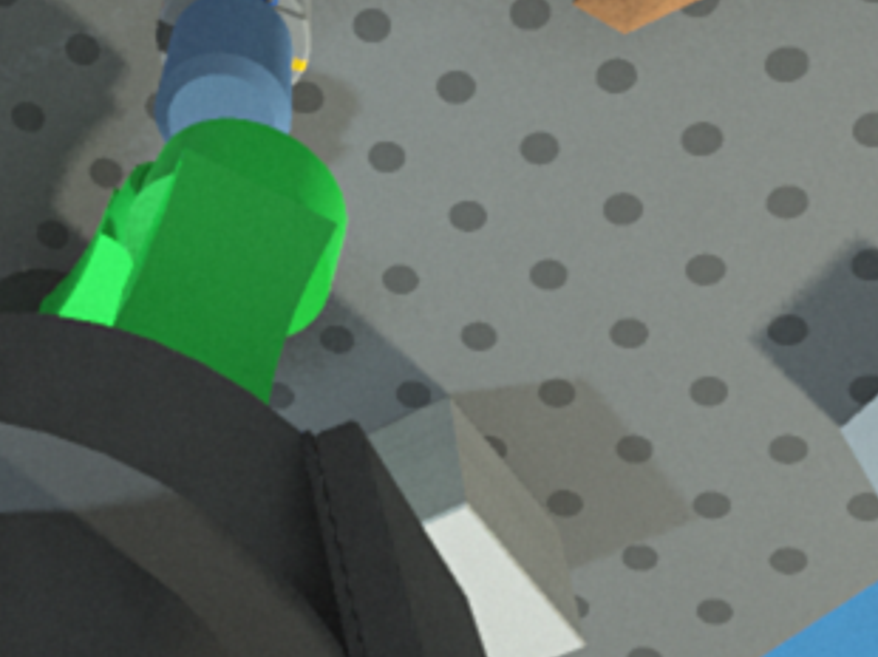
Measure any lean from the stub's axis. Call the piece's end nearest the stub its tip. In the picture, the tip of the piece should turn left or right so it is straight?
left
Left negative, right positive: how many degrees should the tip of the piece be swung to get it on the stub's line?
-11°
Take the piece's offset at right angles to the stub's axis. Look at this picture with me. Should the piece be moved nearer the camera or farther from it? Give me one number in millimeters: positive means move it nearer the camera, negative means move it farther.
-2.4 mm
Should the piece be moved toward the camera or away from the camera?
away from the camera
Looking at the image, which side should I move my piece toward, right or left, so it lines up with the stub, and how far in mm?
Left, 4.0 mm
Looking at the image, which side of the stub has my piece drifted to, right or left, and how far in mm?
Right, 4.0 mm
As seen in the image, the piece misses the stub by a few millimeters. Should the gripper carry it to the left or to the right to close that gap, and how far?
To the left, 4.0 mm
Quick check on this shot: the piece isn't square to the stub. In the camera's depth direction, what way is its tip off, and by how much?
Toward the camera, 7°
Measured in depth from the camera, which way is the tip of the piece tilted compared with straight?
Toward the camera
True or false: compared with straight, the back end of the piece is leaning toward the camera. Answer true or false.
false
